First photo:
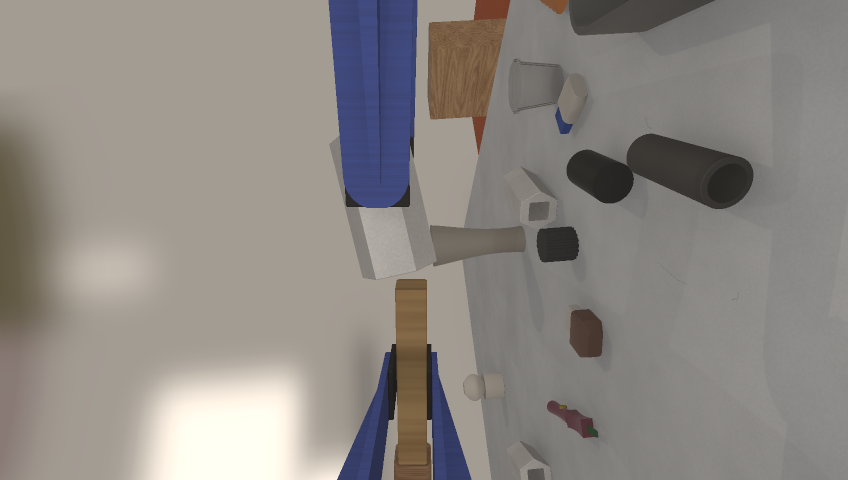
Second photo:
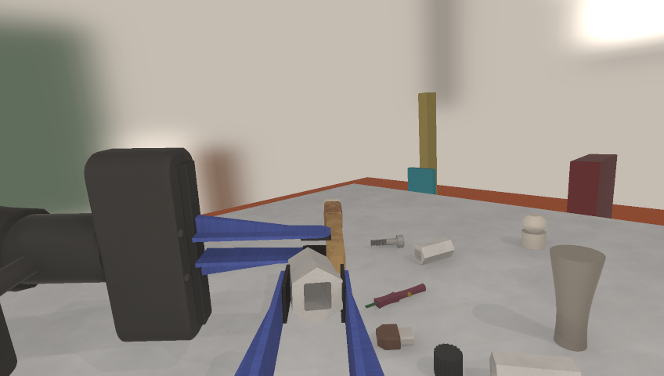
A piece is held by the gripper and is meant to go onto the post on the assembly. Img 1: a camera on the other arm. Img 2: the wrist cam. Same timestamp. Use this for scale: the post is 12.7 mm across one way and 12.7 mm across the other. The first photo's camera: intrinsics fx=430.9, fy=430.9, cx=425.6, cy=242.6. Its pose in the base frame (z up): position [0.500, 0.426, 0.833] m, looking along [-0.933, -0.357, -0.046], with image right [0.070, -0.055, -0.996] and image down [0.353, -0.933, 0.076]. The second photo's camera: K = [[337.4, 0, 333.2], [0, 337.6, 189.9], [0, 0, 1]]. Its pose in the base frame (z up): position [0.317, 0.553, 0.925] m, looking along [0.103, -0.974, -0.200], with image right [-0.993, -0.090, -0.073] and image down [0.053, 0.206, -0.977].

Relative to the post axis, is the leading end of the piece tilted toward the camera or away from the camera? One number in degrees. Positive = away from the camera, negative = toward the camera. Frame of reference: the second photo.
13
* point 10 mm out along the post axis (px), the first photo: (411, 261)
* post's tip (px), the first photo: (411, 284)
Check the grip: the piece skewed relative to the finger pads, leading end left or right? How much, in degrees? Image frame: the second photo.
8° left
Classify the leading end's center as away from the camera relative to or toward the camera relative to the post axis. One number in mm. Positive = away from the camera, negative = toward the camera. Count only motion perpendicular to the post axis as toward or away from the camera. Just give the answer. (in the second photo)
-2.9
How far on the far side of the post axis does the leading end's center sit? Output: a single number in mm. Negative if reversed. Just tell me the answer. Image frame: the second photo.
-2.9
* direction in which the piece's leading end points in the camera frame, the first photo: [0.23, 0.97, 0.10]
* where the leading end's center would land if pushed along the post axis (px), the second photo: (309, 260)
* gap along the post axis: 12.0 mm
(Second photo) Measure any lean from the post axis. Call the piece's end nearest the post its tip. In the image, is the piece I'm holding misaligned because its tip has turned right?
No
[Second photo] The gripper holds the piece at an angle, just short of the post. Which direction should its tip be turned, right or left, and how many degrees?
Right, 8 degrees
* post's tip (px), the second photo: (335, 264)
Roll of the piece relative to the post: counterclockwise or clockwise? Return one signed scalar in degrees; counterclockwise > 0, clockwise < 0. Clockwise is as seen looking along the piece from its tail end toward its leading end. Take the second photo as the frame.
-1
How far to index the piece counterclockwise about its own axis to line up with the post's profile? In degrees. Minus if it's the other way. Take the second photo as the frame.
1
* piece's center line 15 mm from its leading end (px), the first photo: (390, 229)
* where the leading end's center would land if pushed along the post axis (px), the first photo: (400, 300)
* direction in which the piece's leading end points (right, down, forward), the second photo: [-0.17, -0.03, 0.99]
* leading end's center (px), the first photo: (399, 269)
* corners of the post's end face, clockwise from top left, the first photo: (396, 279), (426, 279), (426, 289), (394, 289)
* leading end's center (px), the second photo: (308, 269)
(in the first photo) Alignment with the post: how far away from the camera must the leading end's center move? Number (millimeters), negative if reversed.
17.4
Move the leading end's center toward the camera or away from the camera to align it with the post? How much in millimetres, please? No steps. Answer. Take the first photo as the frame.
17.4 mm away
